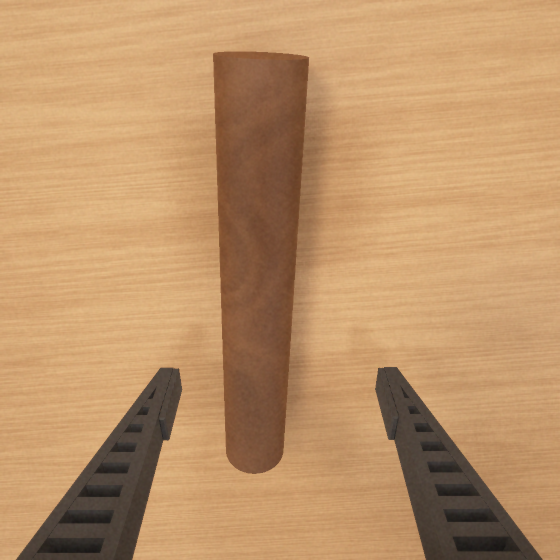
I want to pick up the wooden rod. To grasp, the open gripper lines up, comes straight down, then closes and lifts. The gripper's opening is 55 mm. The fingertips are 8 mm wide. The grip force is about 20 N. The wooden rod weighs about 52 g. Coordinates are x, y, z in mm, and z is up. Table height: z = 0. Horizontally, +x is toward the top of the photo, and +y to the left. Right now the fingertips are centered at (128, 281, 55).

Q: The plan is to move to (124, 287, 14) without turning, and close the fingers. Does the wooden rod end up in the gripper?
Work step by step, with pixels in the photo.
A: Open fingertips: (188, 309) and (339, 309)
Their height above the table: 14 mm
Way in: clear.
The fingers overlap it by 12 mm from their tips.
Width at the pads: 25 mm
Once gripped, the pads press on it about 5° from head-on.
Weight: about 52 g
Center of mass: (257, 300), 3 mm horizontally from the middle of where it's gripped
The pads can hold that.
Answer: Yes
